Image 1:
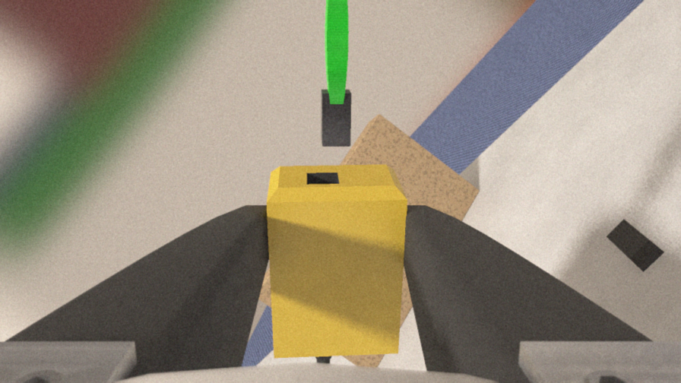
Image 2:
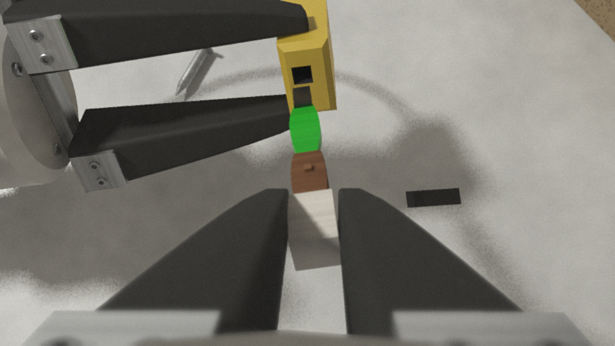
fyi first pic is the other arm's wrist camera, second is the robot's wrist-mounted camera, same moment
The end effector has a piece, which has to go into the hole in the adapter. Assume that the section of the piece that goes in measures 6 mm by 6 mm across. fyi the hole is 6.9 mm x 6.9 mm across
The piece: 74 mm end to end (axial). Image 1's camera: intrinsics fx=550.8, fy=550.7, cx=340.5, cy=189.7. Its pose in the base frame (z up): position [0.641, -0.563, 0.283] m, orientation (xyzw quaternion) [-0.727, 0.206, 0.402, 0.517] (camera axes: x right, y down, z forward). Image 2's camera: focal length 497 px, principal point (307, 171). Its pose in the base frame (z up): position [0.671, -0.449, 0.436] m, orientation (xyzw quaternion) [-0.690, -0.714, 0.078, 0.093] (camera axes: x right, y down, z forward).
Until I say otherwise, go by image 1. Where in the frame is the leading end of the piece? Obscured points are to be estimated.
(335, 143)
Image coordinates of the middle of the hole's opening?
(322, 178)
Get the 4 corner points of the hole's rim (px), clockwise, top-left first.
(306, 173), (337, 172), (339, 183), (307, 184)
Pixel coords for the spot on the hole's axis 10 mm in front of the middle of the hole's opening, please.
(322, 135)
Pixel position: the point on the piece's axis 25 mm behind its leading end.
(336, 22)
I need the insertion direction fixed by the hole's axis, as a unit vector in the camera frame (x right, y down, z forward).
[-0.01, 0.92, 0.38]
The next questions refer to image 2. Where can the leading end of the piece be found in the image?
(302, 93)
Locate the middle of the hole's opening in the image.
(302, 75)
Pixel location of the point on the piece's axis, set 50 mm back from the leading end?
(310, 188)
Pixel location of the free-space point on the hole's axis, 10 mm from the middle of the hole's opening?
(301, 89)
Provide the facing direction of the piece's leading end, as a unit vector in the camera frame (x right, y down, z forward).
[-0.05, -0.64, 0.77]
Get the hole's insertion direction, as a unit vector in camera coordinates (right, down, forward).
[0.01, -0.64, 0.77]
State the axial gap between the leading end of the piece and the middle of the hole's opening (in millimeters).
8.2 mm
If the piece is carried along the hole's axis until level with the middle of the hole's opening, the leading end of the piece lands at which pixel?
(302, 82)
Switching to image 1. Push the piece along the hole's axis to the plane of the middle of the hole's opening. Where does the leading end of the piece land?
(335, 178)
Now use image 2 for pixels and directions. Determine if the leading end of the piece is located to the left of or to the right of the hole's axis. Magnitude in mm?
right, 0.3 mm
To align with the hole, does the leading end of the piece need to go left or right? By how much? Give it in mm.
left, 0.3 mm
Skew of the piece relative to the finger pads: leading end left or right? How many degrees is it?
left, 4°
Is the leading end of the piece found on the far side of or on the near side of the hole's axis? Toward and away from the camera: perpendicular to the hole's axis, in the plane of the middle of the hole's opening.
far side
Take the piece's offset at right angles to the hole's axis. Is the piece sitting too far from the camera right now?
Yes
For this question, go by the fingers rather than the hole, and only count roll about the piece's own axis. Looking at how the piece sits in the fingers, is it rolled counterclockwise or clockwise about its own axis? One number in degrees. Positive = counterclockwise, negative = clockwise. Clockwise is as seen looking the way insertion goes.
8
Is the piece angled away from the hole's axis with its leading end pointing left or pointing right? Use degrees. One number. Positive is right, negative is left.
-4
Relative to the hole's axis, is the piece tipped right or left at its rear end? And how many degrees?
right, 4°
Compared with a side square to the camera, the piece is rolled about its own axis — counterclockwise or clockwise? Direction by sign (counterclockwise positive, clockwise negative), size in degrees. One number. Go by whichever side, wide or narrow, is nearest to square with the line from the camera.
5
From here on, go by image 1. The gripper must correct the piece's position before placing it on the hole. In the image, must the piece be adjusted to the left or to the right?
To the left
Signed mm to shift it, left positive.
2.9 mm
